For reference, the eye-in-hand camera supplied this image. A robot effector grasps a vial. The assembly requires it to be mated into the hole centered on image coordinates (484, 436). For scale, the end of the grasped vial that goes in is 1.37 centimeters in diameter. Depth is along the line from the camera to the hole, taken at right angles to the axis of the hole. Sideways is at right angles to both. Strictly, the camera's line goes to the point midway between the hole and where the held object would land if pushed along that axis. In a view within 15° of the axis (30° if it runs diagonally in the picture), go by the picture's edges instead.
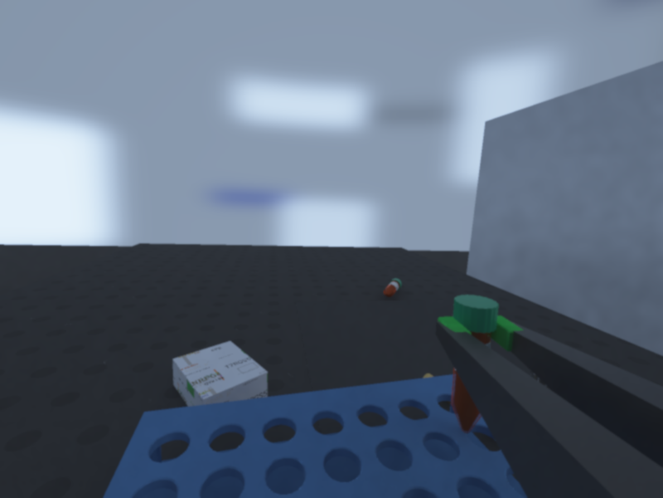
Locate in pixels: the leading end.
[465, 430]
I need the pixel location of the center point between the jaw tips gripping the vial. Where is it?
[469, 325]
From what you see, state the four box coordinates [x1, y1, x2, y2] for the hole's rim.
[466, 424, 503, 450]
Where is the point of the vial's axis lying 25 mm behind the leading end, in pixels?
[469, 381]
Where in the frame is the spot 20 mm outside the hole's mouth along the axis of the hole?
[490, 397]
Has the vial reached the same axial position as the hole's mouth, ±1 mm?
Yes
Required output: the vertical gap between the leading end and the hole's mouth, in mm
1
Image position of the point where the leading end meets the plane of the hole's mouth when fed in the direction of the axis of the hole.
[465, 431]
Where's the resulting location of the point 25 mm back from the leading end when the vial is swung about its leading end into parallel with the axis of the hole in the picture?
[471, 381]
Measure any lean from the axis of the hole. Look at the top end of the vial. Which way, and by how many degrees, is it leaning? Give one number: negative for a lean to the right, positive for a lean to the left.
+2°
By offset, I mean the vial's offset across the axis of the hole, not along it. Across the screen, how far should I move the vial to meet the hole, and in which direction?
8 mm to the right
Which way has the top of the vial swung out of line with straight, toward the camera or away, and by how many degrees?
Toward the camera, 2°
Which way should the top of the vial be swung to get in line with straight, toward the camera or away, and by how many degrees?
Away from the camera, 2°
